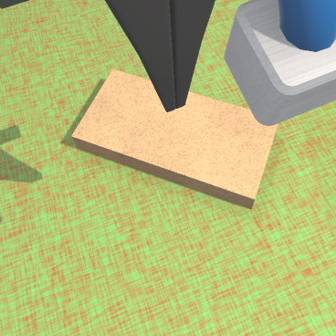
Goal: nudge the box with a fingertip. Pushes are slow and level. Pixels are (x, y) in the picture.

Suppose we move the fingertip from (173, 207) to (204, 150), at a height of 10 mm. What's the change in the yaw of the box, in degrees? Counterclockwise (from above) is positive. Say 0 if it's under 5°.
22
